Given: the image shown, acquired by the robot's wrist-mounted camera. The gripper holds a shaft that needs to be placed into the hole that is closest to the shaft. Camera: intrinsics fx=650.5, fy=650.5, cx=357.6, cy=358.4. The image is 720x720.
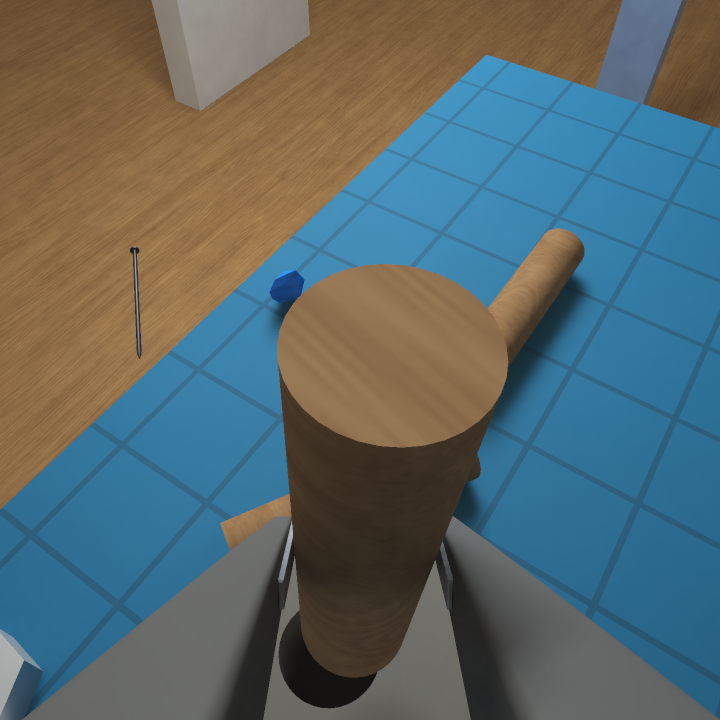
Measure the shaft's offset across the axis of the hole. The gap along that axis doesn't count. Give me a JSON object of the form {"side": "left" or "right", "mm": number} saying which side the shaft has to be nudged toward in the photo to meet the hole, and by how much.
{"side": "left", "mm": 6.5}
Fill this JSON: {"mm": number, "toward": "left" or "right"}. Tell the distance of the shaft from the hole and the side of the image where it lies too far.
{"mm": 6.5, "toward": "right"}
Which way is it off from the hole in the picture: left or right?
Right
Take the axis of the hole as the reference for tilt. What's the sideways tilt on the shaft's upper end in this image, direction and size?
Right, 3°
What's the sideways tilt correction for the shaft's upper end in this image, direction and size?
Left, 3°
